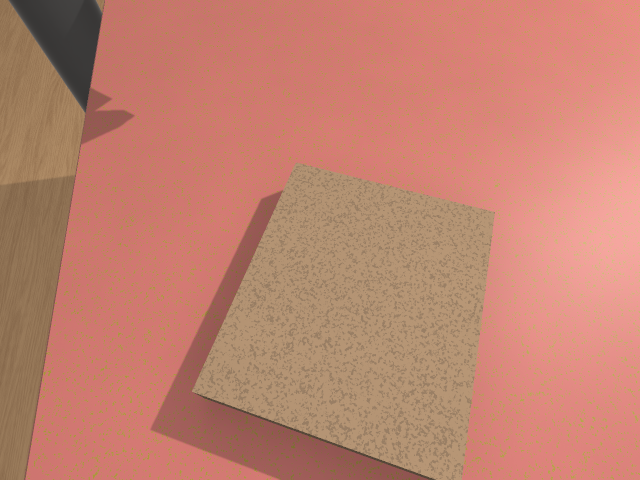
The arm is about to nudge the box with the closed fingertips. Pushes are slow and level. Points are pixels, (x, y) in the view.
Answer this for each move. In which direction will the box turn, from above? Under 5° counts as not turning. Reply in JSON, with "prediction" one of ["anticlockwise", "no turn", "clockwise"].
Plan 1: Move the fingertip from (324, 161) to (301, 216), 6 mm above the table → {"prediction": "anticlockwise"}
